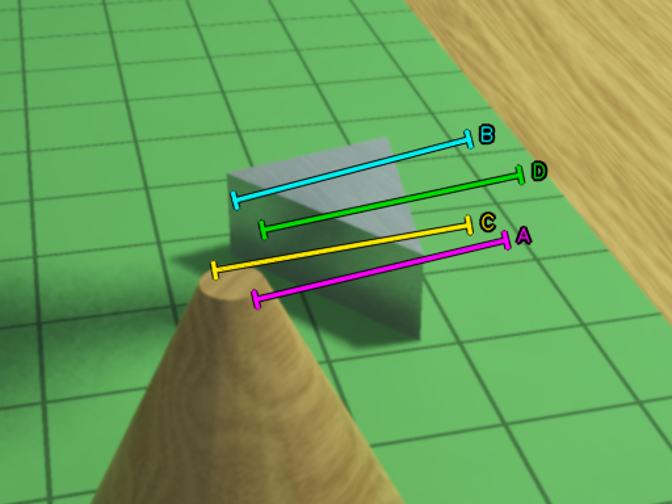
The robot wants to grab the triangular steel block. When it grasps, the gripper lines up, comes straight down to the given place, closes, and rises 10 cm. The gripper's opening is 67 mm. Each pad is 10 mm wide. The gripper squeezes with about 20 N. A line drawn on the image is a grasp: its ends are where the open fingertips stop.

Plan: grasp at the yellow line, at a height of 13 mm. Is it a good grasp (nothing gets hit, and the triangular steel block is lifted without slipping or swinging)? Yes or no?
Yes
